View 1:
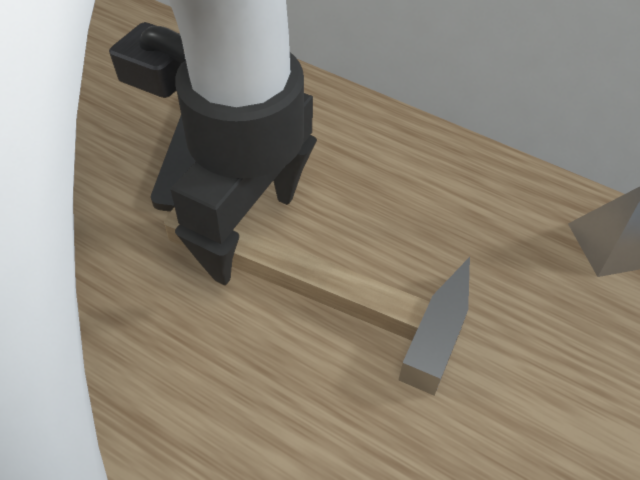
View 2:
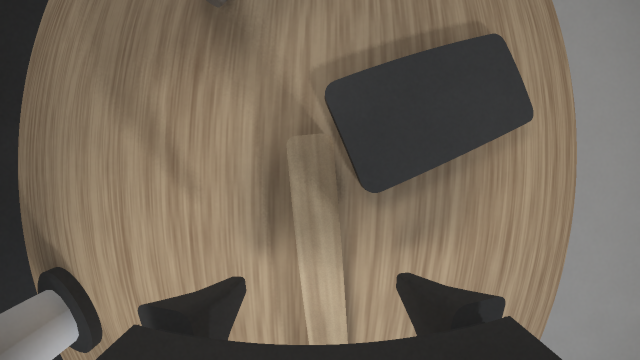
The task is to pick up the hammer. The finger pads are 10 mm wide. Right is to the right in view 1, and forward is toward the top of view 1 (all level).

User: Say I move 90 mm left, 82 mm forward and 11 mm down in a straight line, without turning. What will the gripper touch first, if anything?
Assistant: Nothing
